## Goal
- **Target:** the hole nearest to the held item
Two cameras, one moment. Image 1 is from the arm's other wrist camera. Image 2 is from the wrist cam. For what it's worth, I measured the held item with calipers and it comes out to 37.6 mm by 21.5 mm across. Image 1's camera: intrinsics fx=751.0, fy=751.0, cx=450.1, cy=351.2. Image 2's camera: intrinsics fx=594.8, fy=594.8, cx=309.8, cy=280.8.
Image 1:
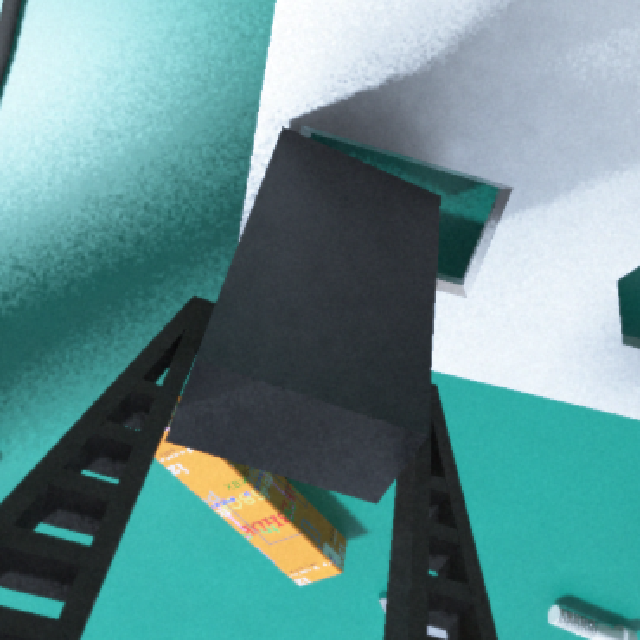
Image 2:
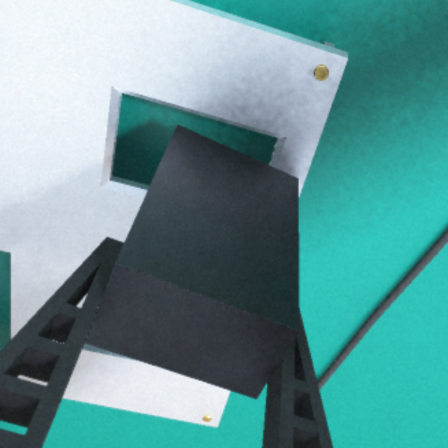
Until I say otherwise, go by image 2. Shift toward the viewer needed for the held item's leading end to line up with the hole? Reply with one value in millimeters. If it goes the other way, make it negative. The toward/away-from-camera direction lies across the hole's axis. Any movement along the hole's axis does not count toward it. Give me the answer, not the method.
2.3

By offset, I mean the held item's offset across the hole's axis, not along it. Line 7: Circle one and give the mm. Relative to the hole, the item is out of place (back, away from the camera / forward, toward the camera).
Back, away from the camera, 2.3 mm

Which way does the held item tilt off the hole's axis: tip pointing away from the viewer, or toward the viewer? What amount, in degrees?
away, 4 deg

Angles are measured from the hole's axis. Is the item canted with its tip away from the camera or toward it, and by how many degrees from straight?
Tip away from the camera, 4°

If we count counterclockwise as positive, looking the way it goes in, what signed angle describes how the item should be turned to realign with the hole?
9°

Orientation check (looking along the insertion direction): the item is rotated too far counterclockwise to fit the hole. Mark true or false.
False
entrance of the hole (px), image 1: (391, 218)
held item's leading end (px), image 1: (346, 199)
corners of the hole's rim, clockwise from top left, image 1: (308, 136), (502, 192), (463, 290), (286, 244)
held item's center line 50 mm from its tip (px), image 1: (314, 350)
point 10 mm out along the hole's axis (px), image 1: (388, 241)
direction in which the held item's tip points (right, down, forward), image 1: [0.02, -0.70, 0.72]
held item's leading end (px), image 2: (225, 182)
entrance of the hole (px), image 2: (190, 163)
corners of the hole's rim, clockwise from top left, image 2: (118, 94), (277, 141), (253, 221), (107, 183)
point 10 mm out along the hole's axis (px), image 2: (185, 180)
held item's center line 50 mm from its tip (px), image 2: (204, 278)
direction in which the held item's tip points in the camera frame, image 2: [-0.02, -0.58, 0.82]
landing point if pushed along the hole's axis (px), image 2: (226, 180)
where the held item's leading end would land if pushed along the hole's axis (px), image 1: (347, 196)

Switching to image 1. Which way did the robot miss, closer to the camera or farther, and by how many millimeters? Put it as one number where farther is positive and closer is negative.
-3.5 mm

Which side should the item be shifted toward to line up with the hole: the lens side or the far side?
the far side
